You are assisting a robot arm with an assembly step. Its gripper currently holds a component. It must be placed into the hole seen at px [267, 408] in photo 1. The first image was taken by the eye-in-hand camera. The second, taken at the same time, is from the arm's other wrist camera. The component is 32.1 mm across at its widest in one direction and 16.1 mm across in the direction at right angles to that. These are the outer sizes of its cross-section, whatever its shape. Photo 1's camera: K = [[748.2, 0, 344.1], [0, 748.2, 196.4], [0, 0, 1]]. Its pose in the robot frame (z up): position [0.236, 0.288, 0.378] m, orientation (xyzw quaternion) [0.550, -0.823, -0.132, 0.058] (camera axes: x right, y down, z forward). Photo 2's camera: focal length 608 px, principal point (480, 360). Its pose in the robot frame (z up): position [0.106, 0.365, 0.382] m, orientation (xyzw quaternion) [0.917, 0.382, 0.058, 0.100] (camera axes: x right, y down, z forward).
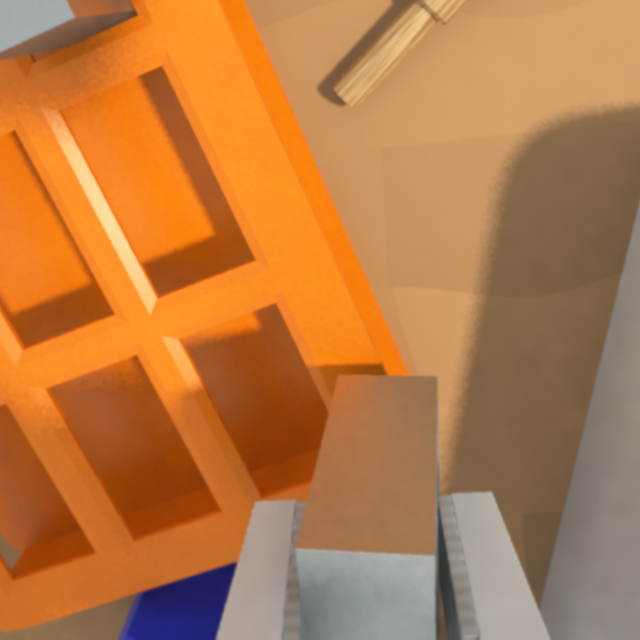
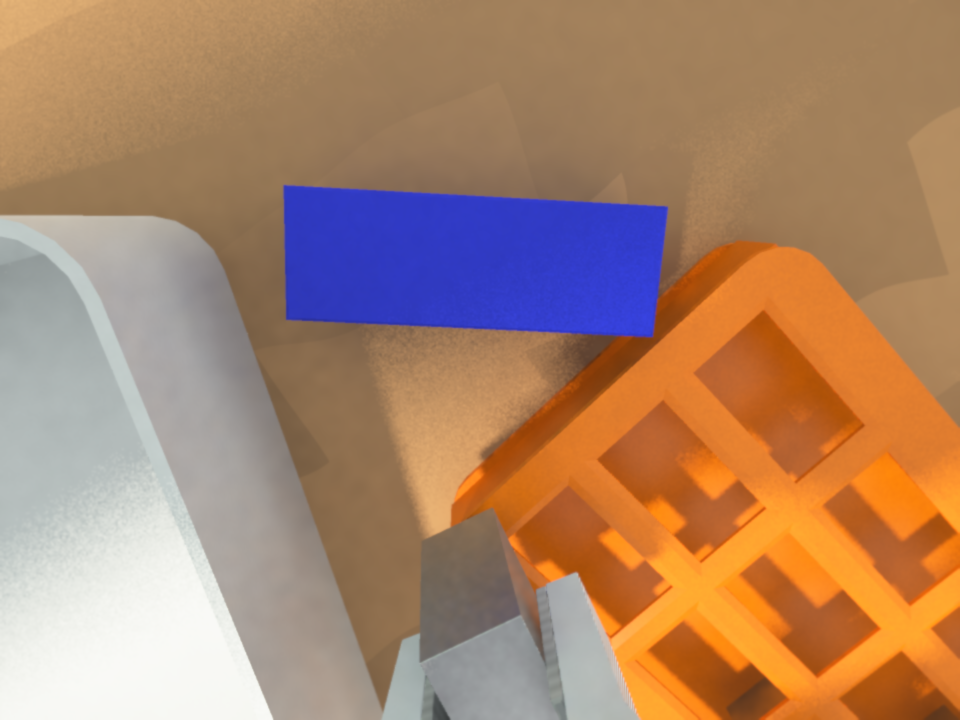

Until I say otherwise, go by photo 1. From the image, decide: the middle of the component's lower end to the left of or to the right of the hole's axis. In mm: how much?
right, 22 mm

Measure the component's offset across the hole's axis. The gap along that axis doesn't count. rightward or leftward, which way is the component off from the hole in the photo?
rightward

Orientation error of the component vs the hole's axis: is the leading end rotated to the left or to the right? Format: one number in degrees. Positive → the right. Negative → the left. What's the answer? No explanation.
4

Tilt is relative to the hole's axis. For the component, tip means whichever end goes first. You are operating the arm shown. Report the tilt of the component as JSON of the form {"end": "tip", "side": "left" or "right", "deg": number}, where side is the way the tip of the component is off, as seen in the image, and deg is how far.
{"end": "tip", "side": "right", "deg": 4}

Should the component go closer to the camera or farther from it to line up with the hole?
Closer

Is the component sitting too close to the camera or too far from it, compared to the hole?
Too far

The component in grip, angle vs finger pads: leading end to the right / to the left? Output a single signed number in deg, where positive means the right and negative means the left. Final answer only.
7

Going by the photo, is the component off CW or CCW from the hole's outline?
It's off 20° CW.

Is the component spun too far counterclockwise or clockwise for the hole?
Clockwise

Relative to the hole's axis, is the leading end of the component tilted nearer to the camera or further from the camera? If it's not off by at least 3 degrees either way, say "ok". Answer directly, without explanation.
ok
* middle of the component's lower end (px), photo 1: (391, 458)
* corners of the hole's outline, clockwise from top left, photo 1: (176, 341), (275, 305), (355, 471), (261, 502)
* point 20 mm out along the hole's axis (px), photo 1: (247, 482)
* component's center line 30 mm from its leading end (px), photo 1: (375, 604)
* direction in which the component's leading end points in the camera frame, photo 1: [0.12, -0.31, 0.94]
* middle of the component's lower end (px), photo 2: (489, 587)
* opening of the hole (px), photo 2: (591, 567)
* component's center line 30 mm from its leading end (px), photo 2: (508, 688)
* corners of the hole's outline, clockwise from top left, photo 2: (505, 544), (568, 487), (674, 589), (612, 641)
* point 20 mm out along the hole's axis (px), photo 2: (613, 627)
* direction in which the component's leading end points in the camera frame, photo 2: [-0.09, -0.17, 0.98]
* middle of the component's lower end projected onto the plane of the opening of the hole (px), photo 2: (488, 576)
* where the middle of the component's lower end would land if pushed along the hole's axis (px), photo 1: (390, 444)
